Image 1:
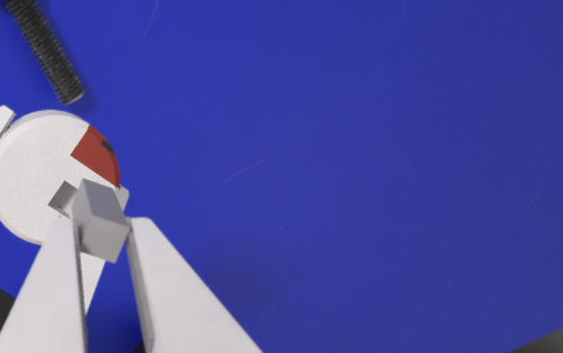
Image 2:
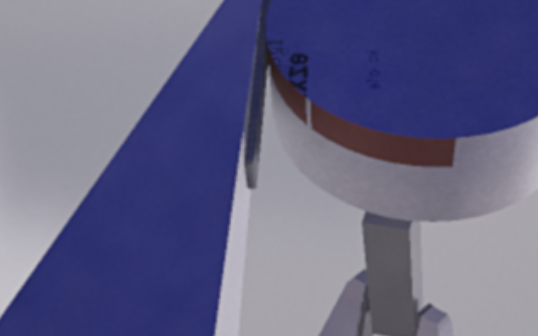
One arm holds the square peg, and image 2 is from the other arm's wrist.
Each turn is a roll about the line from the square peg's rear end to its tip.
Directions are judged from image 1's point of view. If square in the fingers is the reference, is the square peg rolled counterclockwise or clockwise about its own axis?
Clockwise
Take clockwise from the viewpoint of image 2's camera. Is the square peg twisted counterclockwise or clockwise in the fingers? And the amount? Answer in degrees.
Counterclockwise, 21 degrees
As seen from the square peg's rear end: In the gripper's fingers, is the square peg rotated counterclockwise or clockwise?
Clockwise
